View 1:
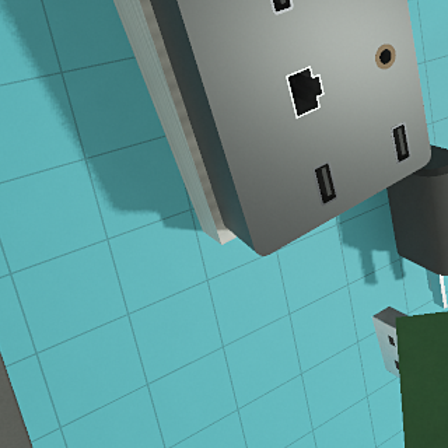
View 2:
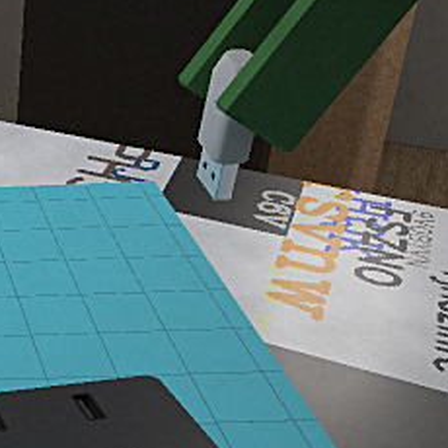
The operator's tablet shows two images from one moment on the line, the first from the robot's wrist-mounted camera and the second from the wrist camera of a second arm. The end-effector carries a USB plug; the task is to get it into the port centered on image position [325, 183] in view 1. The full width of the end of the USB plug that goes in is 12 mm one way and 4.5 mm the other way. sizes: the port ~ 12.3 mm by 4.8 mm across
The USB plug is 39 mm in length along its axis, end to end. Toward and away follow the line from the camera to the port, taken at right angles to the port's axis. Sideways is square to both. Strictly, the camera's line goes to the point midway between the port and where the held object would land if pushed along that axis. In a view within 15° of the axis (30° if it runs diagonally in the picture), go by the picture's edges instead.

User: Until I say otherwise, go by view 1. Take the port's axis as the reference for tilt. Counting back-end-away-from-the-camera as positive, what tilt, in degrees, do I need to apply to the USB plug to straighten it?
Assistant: 11 degrees

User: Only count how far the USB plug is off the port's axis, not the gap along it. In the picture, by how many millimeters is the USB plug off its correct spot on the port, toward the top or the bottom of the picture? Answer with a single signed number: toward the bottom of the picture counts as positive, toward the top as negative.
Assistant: +21 mm

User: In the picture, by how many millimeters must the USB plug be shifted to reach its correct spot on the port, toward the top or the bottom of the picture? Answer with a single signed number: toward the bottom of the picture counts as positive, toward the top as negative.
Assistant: -21 mm

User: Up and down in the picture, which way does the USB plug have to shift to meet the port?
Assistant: Up

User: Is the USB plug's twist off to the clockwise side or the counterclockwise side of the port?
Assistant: clockwise

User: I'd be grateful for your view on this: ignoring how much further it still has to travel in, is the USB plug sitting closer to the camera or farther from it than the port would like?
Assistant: closer

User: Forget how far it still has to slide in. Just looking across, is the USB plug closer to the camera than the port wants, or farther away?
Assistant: closer

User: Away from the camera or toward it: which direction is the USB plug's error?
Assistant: Toward the camera.

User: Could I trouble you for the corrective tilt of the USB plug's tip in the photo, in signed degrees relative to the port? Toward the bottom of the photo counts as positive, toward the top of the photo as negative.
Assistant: -7°

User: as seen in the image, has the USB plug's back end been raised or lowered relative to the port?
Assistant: it's been raised.
